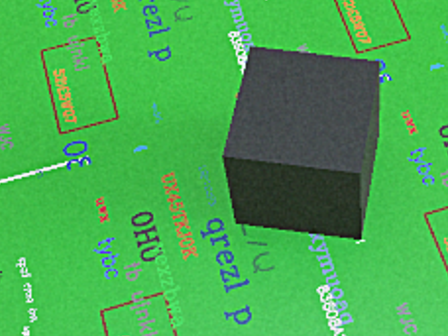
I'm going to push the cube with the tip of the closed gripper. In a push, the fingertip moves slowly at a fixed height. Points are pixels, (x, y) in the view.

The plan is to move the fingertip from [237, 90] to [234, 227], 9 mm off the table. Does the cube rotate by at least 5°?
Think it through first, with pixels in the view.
In the view, it goes mostly down.
The center of mass is at [306, 144]. Projected to the push's height, it's at [308, 167].
The push's line passes left of the center of mass.
Pushing down, left of the center of mass, turns it counterclockwise.
Answer: Yes
